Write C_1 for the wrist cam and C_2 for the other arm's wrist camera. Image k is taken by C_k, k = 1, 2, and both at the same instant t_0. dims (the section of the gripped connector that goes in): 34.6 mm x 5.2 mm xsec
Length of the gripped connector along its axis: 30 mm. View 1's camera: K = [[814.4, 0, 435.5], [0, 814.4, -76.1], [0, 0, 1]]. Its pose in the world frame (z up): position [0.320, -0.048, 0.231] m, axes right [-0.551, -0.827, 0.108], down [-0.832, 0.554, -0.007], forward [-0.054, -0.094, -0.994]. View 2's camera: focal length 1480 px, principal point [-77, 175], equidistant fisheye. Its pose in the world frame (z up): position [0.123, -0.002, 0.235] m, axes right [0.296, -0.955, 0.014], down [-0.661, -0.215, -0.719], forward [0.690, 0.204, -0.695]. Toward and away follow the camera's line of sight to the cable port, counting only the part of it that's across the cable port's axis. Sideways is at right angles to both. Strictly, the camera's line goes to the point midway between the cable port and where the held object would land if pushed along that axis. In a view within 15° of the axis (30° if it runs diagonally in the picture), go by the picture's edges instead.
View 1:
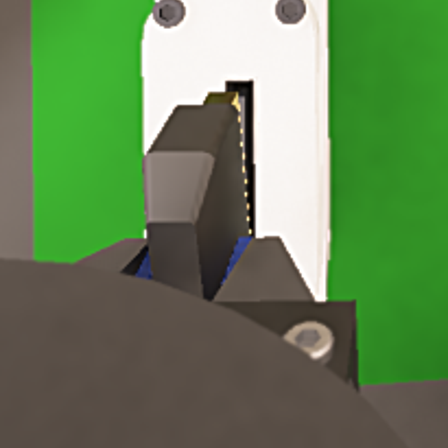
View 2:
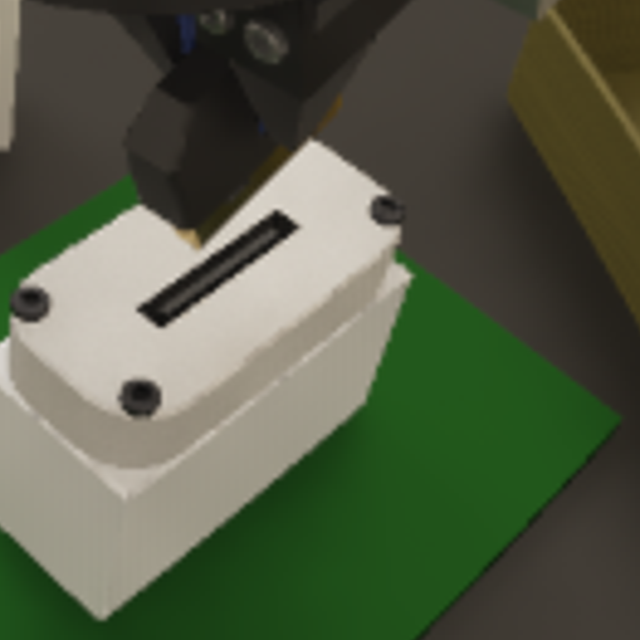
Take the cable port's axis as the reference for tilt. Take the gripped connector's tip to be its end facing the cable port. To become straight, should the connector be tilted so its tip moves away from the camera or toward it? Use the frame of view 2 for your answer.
It should be tilted so its tip moves toward the camera.
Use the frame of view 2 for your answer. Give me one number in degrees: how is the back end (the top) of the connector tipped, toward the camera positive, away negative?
+11°
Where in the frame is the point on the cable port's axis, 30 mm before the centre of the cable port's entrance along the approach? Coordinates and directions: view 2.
[252, 130]
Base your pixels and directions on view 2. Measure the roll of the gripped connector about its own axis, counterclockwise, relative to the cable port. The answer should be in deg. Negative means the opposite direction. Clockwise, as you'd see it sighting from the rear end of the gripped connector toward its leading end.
+1
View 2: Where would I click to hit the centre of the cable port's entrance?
[221, 267]
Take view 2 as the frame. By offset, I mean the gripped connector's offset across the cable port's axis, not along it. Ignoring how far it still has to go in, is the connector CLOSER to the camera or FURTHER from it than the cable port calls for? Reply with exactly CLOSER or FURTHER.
FURTHER
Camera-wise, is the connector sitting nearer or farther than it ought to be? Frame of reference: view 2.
farther
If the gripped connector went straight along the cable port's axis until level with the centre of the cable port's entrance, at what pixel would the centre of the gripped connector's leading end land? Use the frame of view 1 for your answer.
[245, 147]
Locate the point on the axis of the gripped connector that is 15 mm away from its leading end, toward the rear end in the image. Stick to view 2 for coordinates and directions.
[249, 107]
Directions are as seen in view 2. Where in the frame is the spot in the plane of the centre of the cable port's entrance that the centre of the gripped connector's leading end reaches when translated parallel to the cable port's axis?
[240, 259]
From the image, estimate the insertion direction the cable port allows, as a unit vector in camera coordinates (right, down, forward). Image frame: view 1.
[-0.11, 0.01, 0.99]
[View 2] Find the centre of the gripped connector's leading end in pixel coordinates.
[261, 170]
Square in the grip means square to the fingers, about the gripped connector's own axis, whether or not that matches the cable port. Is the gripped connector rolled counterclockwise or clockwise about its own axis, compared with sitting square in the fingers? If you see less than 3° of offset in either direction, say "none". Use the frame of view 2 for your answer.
none
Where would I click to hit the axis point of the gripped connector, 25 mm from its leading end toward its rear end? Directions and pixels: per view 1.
[190, 275]
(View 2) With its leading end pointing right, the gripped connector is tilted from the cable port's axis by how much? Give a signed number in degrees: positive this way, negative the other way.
+15
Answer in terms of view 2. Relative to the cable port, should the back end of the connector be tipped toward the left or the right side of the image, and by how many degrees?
Toward the right side, 15 degrees
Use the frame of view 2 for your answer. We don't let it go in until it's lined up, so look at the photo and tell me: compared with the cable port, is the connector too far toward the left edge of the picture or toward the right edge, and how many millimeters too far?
Toward the right edge, 3 mm
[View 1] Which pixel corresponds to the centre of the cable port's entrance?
[240, 165]
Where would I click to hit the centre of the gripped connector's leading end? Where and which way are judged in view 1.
[231, 177]
